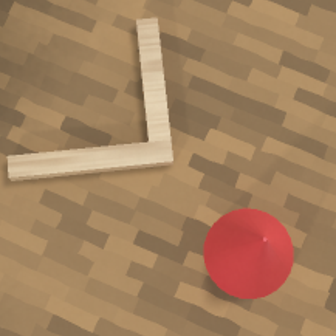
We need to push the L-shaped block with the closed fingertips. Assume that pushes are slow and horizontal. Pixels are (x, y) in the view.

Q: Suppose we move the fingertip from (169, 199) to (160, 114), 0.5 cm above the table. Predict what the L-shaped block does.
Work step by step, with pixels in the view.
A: In the view, it goes mostly up.
The center of mass is at (119, 124).
The push's line passes right of the center of mass.
Pushing up, right of the center of mass, turns it counterclockwise.
Answer: It slides, and turns counterclockwise by about 25° (seen from above).
